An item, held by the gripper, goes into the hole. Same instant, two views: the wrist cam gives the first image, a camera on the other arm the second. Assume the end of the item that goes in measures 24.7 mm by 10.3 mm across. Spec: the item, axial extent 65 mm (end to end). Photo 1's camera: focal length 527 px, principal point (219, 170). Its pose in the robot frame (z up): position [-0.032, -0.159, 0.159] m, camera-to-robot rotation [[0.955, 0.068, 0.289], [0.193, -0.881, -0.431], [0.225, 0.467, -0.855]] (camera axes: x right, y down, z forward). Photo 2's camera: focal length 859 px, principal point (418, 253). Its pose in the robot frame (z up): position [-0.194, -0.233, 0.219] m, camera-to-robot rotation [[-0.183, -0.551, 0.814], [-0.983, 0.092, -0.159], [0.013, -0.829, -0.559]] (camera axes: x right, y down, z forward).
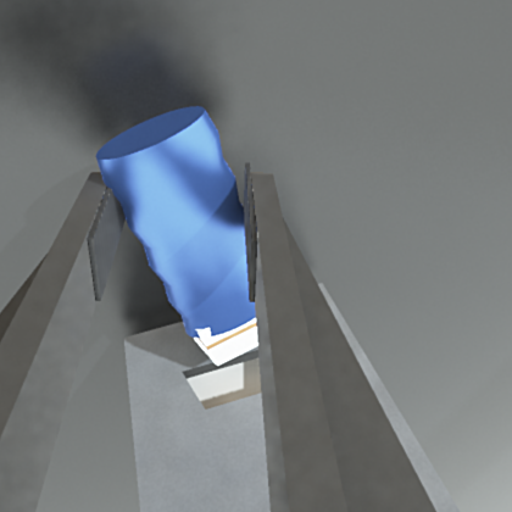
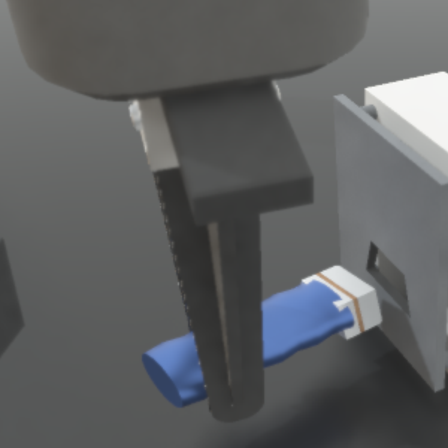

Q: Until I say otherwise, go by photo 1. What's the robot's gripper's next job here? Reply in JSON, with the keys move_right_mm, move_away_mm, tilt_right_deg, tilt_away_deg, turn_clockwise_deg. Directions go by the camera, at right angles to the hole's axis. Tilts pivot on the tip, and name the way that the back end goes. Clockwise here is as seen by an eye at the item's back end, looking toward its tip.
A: {"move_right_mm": -3.0, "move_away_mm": -5.6, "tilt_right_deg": 10, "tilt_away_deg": 2, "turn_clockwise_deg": 4}
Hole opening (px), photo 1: (239, 376)
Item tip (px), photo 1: (243, 335)
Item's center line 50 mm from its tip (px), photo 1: (177, 190)
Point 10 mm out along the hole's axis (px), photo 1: (234, 350)
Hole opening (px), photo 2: (387, 275)
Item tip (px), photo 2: (357, 290)
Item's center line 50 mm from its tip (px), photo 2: (212, 357)
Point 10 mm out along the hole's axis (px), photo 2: (357, 284)
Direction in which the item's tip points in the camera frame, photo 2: [0.76, -0.34, 0.56]
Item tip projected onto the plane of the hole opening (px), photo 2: (381, 282)
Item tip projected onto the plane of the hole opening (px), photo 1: (247, 357)
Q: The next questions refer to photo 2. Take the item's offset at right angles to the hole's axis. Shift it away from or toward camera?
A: Toward
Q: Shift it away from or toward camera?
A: Toward
